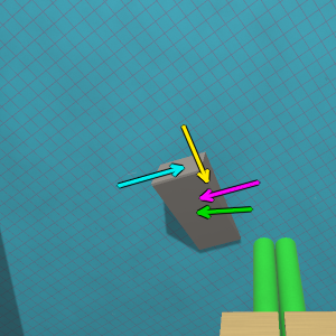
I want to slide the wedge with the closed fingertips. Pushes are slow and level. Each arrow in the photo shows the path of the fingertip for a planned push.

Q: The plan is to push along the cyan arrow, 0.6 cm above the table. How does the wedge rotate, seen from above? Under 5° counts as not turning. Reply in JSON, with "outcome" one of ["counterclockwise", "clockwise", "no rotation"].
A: {"outcome": "clockwise"}
